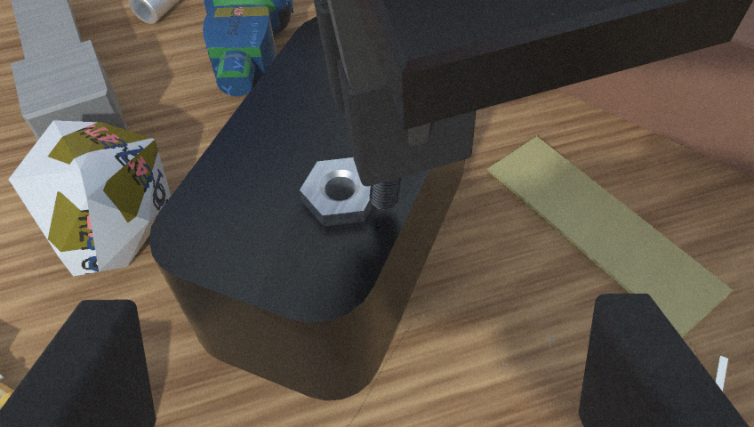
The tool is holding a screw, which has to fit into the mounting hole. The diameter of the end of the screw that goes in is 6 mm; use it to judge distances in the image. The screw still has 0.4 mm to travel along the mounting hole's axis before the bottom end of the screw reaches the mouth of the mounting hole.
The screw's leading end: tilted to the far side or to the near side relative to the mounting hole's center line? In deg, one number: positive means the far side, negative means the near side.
3
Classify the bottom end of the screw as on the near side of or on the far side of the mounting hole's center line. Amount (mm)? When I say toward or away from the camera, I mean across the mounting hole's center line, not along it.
Near side, 4.6 mm
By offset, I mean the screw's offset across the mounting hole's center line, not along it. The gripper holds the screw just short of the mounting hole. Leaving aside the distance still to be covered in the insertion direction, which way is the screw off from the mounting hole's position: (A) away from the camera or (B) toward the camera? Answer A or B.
B
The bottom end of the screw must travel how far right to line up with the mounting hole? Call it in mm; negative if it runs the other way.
-8.8
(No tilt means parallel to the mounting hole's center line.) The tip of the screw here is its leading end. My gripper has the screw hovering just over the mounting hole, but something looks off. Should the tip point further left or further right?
Further right.
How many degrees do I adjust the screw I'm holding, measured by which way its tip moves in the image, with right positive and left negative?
5°
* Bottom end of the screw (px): [383, 198]
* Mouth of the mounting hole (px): [339, 185]
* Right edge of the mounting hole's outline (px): [355, 184]
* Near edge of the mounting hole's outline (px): [340, 197]
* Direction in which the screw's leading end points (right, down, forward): [-0.08, 0.56, 0.82]
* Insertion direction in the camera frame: [0.02, 0.60, 0.80]
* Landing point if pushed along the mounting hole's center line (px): [383, 199]
